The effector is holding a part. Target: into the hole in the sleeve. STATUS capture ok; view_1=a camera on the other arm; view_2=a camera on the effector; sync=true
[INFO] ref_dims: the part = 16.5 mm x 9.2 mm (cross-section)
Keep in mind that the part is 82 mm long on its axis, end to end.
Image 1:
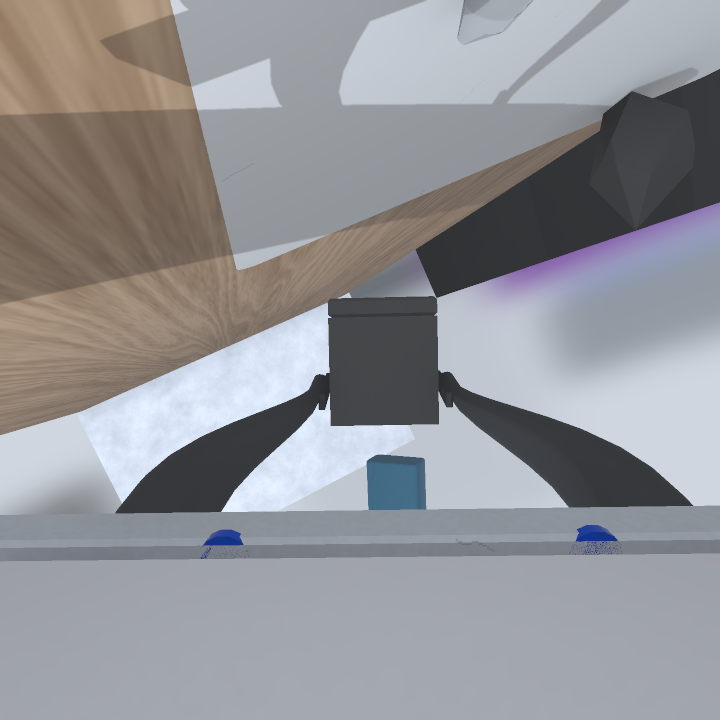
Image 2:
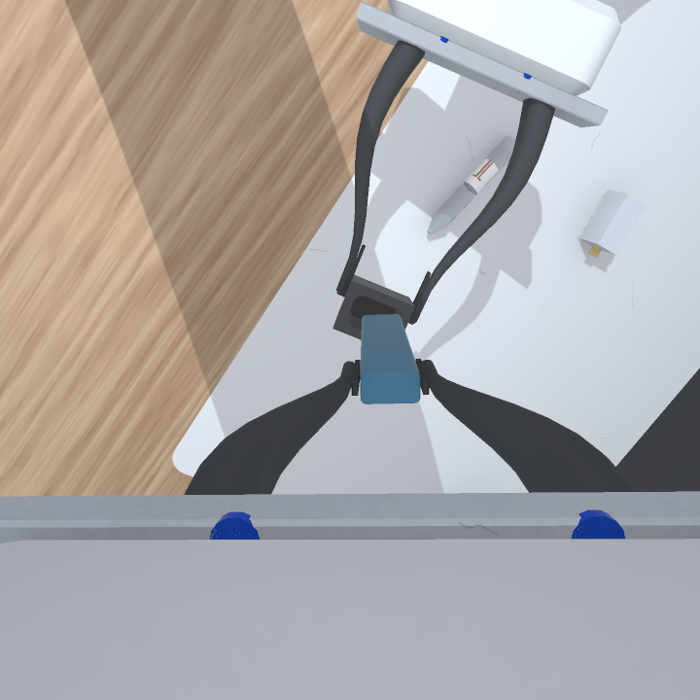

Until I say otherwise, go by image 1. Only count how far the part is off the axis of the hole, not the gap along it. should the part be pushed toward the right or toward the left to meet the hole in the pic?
toward the left
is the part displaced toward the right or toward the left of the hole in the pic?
toward the right
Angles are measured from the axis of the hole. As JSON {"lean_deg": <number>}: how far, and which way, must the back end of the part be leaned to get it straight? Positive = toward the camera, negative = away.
{"lean_deg": 2.0}
